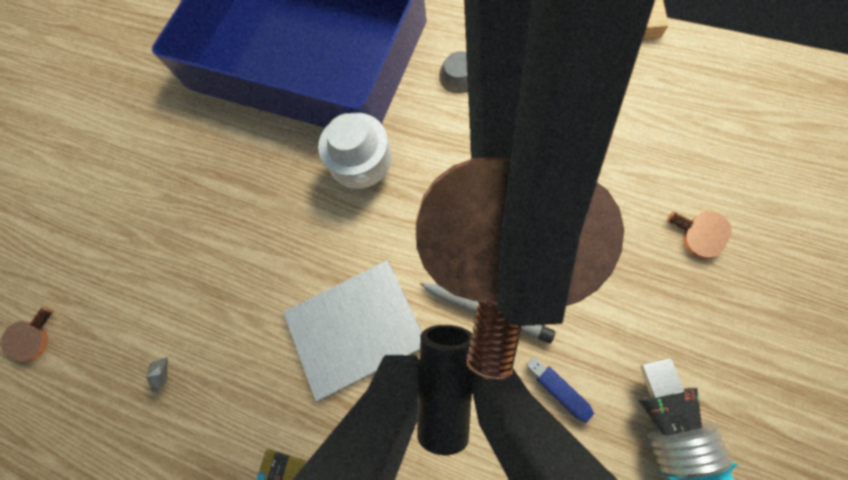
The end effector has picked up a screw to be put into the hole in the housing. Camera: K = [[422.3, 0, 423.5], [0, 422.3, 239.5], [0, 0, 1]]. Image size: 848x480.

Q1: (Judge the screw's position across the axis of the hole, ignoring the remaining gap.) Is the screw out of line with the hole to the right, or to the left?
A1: right

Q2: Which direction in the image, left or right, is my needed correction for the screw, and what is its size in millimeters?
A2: Left, 9.7 mm

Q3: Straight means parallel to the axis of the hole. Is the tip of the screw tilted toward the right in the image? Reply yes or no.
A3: no

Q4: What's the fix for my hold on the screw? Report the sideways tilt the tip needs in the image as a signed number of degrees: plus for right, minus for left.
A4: 6°

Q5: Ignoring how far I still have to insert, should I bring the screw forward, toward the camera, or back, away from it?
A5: I should bring it back.

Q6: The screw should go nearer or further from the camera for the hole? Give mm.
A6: Further, 14.2 mm.
